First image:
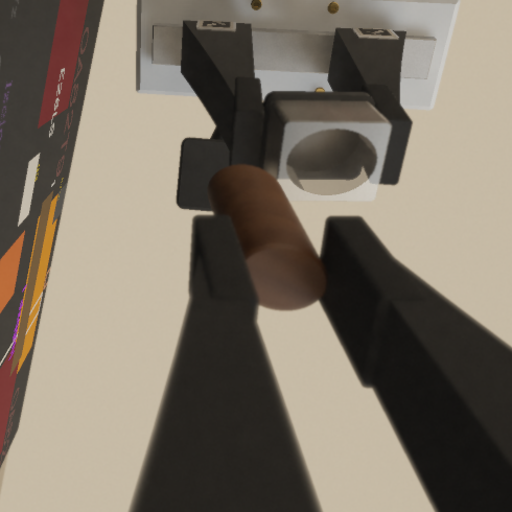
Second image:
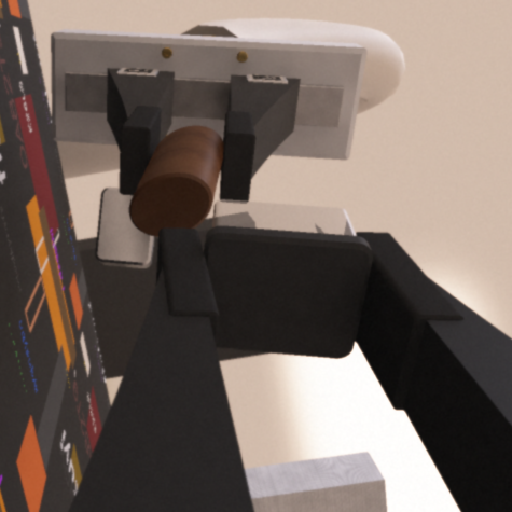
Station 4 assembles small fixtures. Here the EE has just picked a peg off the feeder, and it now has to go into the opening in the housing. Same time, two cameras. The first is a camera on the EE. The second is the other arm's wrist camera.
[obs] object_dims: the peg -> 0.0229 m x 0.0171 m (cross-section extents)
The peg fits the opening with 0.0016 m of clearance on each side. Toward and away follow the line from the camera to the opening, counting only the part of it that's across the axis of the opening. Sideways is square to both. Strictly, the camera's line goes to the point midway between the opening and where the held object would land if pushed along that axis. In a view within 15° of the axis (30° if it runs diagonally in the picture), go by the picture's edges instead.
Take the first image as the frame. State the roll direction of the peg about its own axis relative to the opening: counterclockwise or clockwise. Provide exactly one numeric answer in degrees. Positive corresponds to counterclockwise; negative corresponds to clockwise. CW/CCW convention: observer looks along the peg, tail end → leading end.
-30.2
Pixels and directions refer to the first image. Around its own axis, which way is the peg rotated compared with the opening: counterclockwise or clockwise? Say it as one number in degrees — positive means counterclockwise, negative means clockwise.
-30.2
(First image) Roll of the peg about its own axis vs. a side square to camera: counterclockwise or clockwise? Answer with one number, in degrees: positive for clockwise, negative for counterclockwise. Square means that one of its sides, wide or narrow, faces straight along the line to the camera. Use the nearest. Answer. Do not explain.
-33.2
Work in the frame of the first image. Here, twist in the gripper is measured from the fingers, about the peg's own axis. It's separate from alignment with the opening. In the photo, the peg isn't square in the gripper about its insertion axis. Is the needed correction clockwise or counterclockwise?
Counterclockwise
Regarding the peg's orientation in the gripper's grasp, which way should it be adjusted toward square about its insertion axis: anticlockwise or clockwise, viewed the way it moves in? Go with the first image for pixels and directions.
Anticlockwise
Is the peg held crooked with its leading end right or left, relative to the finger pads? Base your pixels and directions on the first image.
left
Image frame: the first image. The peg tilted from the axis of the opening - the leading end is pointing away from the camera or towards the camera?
towards
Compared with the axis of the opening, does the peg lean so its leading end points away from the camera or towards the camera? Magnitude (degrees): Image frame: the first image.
towards, 4.9°
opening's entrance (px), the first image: [331, 163]
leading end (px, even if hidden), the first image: [245, 194]
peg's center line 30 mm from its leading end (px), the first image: [273, 257]
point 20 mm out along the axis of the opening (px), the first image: [352, 192]
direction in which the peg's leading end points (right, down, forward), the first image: [-0.10, -0.57, 0.82]
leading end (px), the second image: [169, 207]
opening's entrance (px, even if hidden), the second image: [274, 251]
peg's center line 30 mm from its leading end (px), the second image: [184, 164]
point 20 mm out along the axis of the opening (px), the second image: [269, 219]
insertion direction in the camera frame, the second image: [-0.12, 0.45, -0.88]
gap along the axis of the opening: 1.29 cm
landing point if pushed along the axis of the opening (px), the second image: [165, 226]
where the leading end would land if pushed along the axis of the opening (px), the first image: [238, 175]
